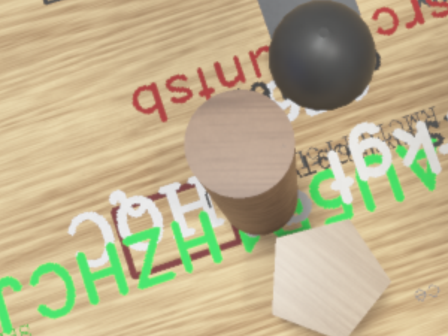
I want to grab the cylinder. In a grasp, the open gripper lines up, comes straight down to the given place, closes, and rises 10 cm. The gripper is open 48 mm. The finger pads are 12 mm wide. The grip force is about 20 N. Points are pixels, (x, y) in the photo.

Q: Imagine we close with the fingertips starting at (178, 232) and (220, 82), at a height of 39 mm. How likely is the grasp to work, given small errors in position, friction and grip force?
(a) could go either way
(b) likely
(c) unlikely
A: c
